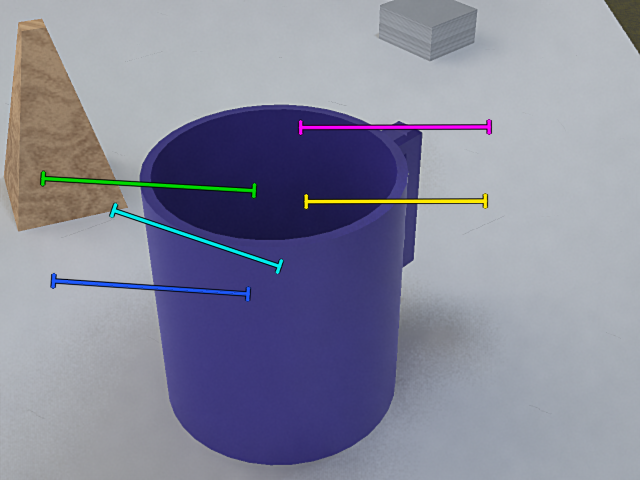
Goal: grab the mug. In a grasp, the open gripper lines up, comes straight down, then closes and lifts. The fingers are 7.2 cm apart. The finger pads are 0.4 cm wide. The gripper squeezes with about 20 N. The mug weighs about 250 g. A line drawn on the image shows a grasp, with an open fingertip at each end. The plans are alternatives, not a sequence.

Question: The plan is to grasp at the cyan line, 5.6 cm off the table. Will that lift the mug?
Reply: Yes.

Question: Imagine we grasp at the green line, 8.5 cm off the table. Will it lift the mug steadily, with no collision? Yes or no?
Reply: Yes

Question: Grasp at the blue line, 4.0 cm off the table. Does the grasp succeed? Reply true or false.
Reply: true
